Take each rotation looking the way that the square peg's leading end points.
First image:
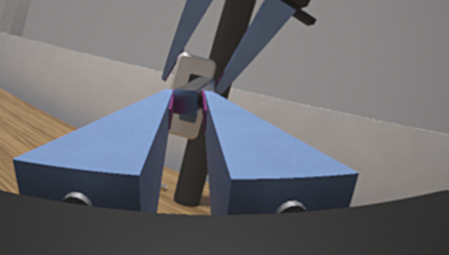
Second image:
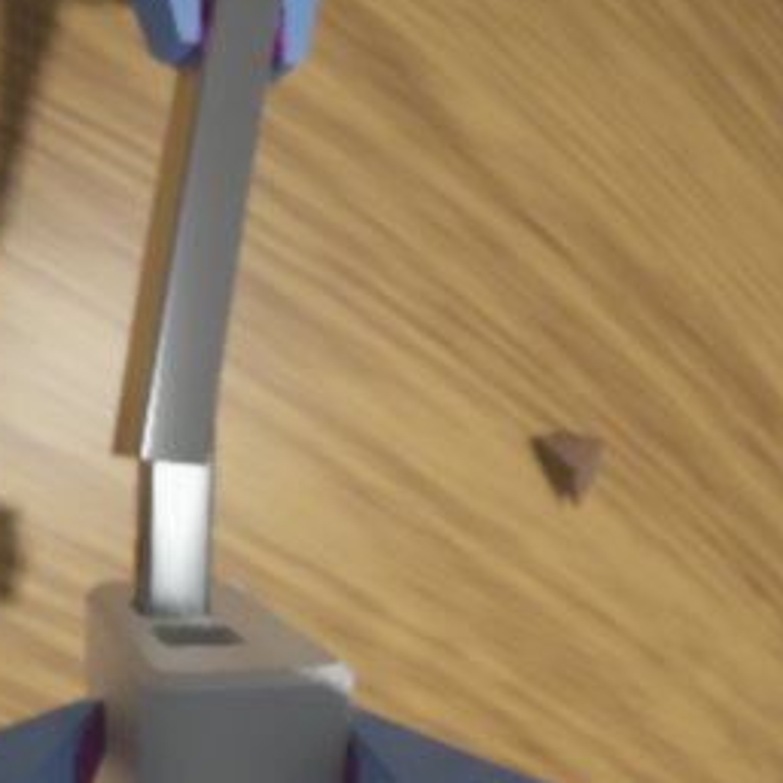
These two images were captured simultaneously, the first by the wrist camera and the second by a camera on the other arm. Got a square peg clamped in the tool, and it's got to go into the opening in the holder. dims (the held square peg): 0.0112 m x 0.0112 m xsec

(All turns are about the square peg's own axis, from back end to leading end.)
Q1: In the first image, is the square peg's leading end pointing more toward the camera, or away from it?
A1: away
